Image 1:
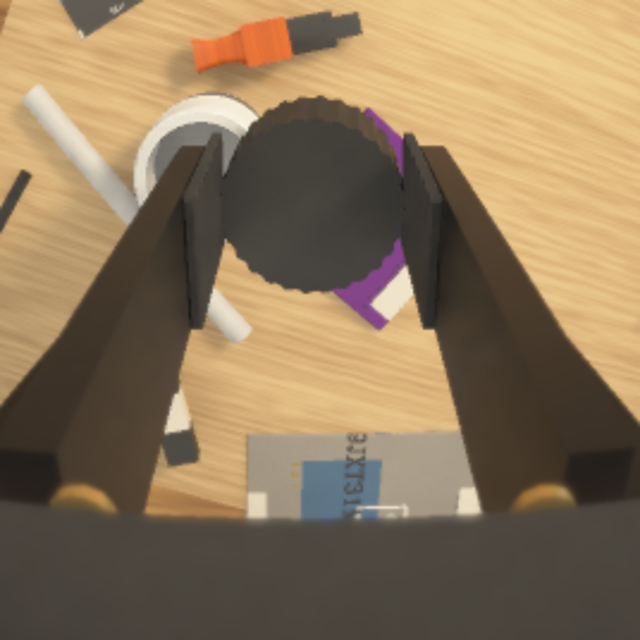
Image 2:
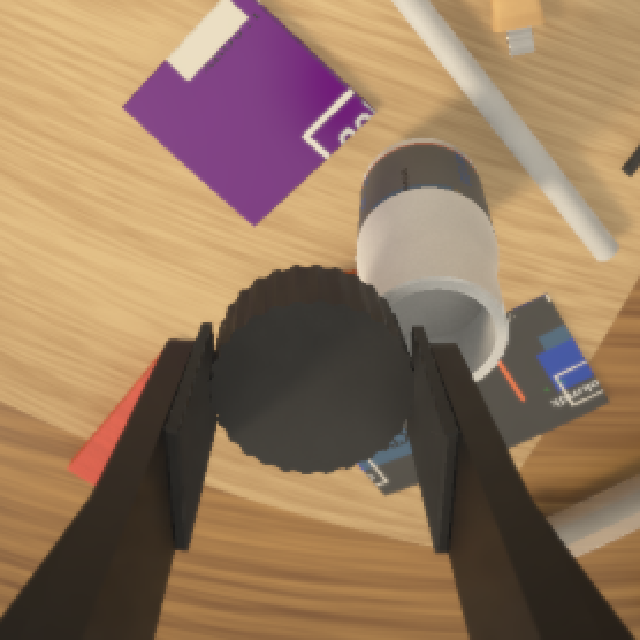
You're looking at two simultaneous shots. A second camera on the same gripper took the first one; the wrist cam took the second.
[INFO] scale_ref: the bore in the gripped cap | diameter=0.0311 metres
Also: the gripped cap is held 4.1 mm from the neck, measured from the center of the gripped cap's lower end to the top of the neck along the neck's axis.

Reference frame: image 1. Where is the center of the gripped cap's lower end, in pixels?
(315, 178)

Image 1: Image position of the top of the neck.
(201, 178)

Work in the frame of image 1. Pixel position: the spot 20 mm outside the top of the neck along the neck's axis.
(195, 191)

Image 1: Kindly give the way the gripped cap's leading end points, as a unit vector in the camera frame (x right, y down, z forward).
[0.04, -0.27, 0.96]

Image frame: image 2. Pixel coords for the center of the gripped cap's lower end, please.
(309, 348)

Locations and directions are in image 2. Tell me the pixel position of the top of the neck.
(434, 339)

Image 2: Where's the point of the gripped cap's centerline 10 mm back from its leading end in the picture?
(311, 370)

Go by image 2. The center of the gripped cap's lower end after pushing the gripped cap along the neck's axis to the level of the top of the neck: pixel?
(311, 336)

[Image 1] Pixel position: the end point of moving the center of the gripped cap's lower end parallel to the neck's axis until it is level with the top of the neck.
(313, 175)

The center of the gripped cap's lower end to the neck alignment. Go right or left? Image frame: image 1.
left

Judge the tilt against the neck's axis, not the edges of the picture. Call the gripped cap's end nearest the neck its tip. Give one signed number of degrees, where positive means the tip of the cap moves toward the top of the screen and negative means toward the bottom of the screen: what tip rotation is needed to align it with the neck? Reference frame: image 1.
-11

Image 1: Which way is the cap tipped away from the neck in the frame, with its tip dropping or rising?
rising

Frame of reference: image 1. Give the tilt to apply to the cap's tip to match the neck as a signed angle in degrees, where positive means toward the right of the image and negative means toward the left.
-7°

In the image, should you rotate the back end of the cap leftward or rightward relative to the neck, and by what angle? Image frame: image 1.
Rightward, 7°

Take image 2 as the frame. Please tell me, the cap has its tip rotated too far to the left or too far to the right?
Too far to the left.

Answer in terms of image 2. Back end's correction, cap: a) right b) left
b
